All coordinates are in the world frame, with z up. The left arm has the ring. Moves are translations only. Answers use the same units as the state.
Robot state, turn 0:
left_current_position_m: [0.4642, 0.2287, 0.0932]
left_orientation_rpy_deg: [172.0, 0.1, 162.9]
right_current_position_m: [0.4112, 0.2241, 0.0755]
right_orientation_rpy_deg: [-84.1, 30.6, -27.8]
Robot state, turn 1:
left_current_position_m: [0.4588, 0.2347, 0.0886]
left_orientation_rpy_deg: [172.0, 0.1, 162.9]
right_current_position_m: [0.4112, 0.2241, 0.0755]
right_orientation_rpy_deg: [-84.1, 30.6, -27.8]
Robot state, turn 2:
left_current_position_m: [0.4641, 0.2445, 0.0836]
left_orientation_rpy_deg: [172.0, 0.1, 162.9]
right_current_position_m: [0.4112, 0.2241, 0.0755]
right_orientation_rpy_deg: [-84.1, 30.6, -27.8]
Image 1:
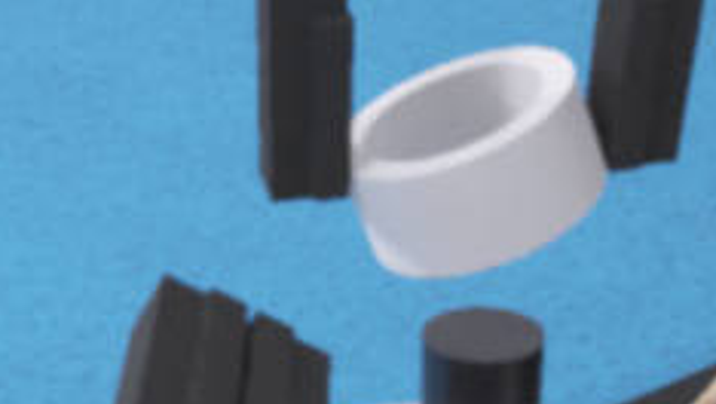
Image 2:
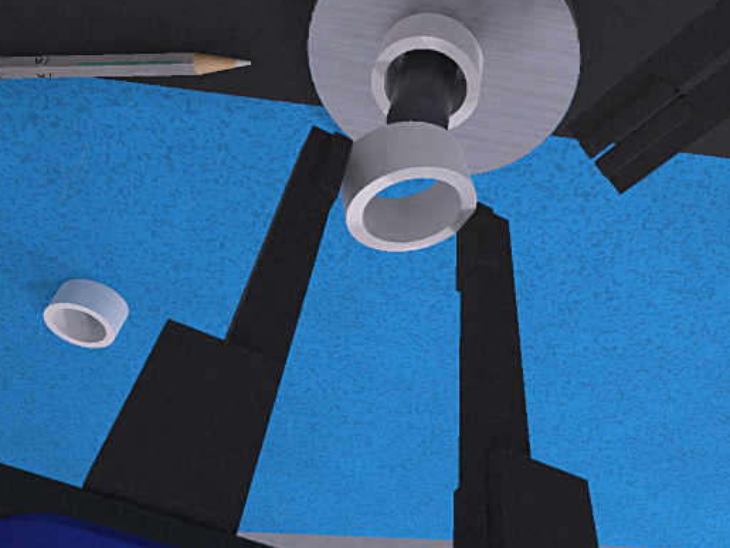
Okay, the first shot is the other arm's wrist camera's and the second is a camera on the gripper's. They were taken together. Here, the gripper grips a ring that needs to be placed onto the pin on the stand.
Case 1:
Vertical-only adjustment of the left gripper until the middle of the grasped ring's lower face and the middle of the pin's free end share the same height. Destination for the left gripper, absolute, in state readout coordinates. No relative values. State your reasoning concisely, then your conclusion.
Now at [0.4641, 0.2445, 0.0836]
Move by [0.0000, 0.0000, -0.0208]
x: 0.4641 + 0.0000 = 0.4641
y: 0.2445 + 0.0000 = 0.2445
z: 0.0836 - 0.0208 = 0.0628
Final answer: [0.4641, 0.2445, 0.0628]
